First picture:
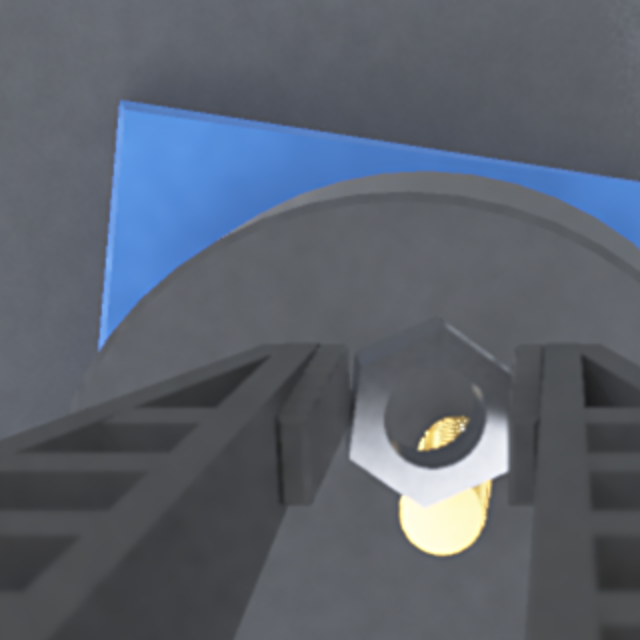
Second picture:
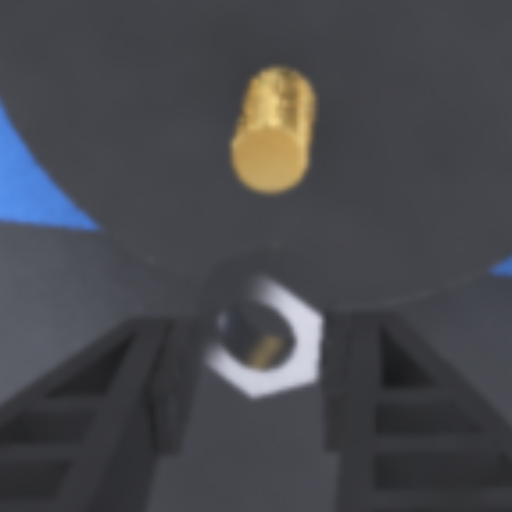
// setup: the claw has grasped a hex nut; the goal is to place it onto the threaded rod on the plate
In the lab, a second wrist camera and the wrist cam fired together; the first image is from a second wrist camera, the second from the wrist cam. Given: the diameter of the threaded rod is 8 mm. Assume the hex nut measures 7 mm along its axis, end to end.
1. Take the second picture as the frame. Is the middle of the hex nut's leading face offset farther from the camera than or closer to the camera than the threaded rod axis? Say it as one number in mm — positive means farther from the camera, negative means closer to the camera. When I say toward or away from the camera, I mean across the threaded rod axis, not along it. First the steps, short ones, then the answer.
The second picture: leading end at (276, 303), threaded rod at (268, 158)
The first picture: leading end at (425, 401), threaded rod at (441, 516)
Let g be the gap along the axis, d the offset away from the second picture's camera, and s the offset to the right in the second picture
s ≈ 3.5 mm
In the second picture it looks 14.5 mm out along the axis: 0.36 g + 0.93 d - 0.03 s = 14.5
In the first picture it looks -9.0 mm out along the axis: 0.36 g - 0.93 d + 0.02 s = -9.0
Solving: g = 7.7 mm, d = 12.7 mm
So: 12.7

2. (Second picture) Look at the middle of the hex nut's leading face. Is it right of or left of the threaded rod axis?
Right

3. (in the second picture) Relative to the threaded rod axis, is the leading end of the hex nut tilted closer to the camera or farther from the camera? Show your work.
Leading end at (276, 303)
10 mm back along its center line: (247, 352)
If it were straight, that would be at (269, 348)
The difference has a component of 9.5 px farther from the camera
At about 8.97 px/mm, that's 9.5 / 8.97 = 1.1 mm
Its rear end leans asin(1.1 / 10) = 6° that way, so its leading end points closer to the camera
So: Closer
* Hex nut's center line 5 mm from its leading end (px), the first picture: (432, 414)
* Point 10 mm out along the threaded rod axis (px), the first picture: (431, 558)
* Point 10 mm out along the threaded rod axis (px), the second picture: (261, 194)
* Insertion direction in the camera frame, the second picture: [-0.03, -0.47, 0.88]
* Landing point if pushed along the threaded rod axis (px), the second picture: (281, 273)
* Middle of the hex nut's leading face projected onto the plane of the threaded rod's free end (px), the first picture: (434, 377)

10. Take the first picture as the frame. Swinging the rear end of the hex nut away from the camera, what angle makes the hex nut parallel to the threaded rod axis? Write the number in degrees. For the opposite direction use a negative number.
7

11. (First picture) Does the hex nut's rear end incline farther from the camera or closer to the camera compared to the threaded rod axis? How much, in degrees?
7 degrees closer

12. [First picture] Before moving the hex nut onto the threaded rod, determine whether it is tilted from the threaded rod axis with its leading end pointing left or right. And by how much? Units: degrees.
11 degrees left

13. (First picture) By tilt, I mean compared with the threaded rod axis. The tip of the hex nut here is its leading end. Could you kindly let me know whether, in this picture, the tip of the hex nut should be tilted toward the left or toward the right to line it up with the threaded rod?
The tip should be tilted toward the right.
